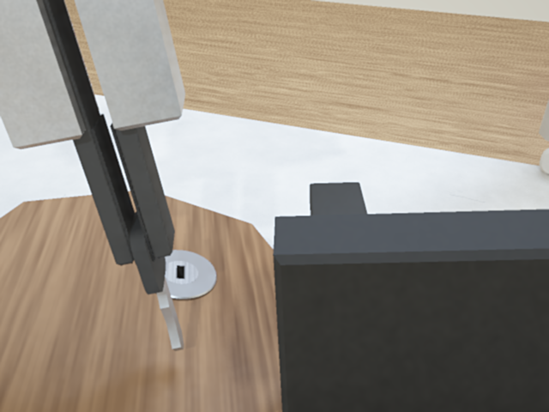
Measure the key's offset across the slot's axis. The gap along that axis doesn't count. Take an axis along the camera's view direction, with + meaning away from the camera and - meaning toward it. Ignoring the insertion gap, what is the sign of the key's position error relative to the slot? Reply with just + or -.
-
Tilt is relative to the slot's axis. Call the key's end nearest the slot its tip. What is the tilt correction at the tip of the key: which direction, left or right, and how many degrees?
Left, 20.9°
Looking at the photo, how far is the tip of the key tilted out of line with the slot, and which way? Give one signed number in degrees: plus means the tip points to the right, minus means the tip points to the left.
20.9°
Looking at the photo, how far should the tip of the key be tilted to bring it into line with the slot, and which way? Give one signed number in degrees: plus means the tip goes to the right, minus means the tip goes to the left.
-20.9°
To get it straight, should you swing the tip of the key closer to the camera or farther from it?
farther
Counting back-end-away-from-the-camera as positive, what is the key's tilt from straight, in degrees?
6.6 degrees
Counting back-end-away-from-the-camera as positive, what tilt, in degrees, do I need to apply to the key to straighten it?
-6.6 degrees
